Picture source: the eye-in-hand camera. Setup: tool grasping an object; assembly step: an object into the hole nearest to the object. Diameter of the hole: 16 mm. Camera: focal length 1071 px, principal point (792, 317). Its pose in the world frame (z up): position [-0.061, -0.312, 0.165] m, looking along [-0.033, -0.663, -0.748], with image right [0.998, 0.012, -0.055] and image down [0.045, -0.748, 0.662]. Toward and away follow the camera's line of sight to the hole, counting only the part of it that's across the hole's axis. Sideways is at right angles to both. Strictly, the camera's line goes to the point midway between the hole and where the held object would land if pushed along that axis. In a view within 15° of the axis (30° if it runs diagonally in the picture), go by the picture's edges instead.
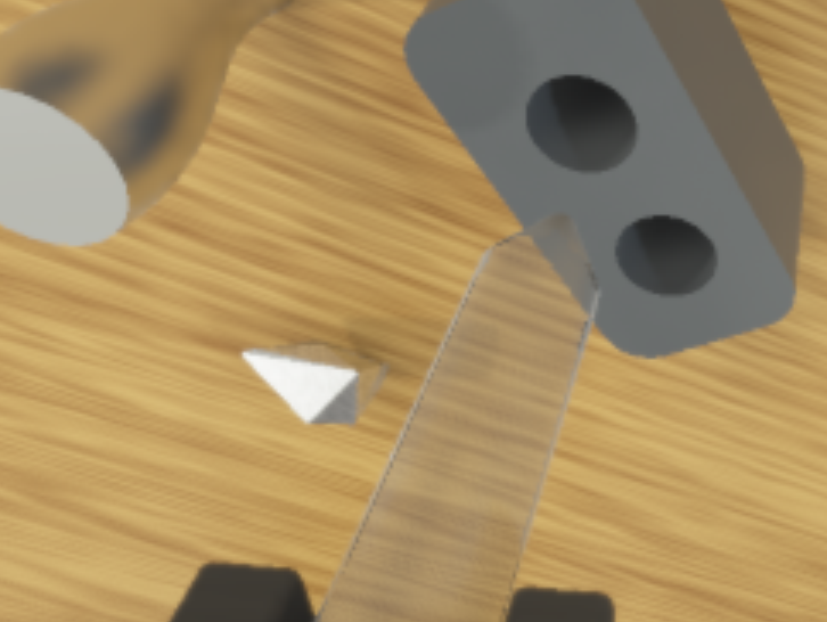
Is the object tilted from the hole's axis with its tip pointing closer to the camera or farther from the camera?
farther

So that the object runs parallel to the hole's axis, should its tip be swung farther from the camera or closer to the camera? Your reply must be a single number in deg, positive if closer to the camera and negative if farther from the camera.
+3

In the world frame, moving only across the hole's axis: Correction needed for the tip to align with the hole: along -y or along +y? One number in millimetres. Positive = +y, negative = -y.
+0.5

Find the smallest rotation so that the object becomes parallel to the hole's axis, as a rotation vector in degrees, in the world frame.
[3, -1, 0]

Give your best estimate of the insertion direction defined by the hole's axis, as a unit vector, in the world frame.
[0.00, 0.00, -1.00]

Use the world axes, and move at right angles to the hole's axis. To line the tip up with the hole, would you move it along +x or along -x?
-x

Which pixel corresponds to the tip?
(561, 224)

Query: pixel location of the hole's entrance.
(581, 125)

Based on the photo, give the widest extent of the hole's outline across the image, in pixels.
116 px

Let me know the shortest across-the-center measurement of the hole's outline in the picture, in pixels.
93 px

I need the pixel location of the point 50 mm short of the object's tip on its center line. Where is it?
(445, 533)

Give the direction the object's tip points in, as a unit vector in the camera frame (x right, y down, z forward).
[0.04, -0.63, 0.78]

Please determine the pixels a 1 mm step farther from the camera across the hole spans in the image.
5.8

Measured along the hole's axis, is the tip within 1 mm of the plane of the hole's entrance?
no

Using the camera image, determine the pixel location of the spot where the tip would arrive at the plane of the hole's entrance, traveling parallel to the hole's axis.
(595, 129)
